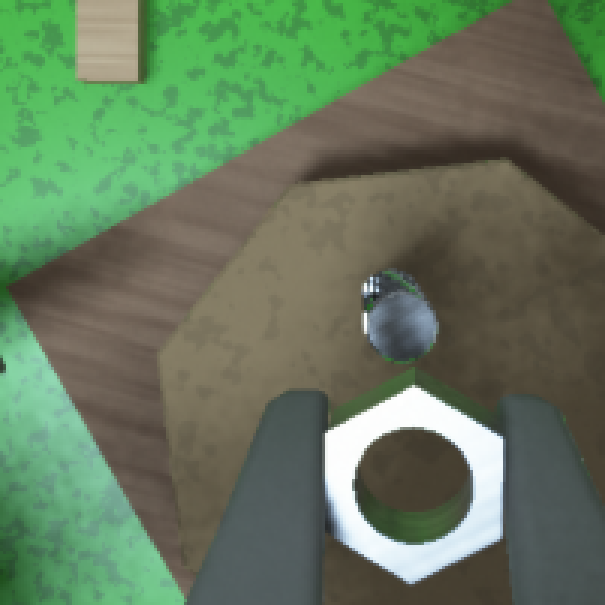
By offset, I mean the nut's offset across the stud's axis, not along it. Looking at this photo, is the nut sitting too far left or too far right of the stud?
It's sitting too far left.

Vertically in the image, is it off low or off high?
Low
